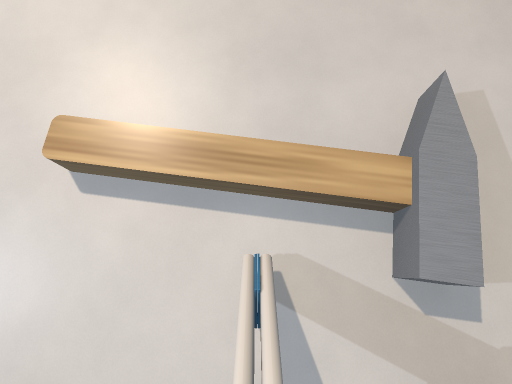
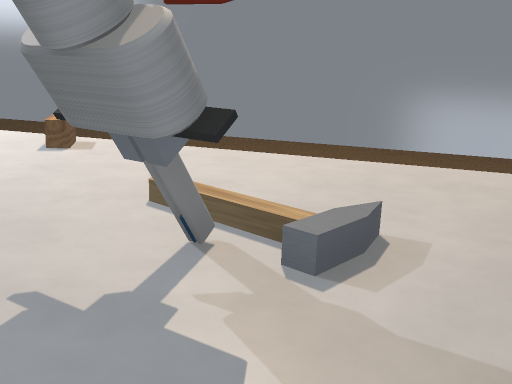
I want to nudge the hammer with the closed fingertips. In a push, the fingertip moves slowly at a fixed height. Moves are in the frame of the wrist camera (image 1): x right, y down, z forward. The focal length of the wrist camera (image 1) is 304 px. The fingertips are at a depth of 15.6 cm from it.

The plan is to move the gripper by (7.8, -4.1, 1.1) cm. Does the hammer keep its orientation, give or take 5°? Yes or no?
No
